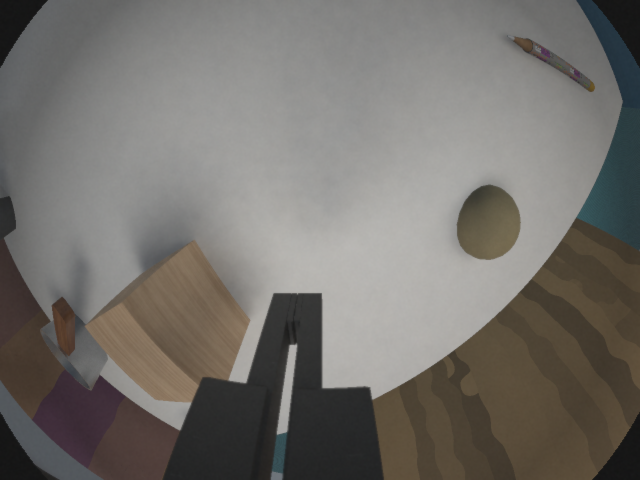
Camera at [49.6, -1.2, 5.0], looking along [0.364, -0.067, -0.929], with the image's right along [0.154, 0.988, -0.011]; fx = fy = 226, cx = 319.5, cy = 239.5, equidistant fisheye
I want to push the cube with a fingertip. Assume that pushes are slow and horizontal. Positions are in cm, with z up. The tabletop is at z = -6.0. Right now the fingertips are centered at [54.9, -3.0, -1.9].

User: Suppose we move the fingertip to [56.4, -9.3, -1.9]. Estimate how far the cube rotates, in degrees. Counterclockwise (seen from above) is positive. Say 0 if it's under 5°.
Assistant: 0
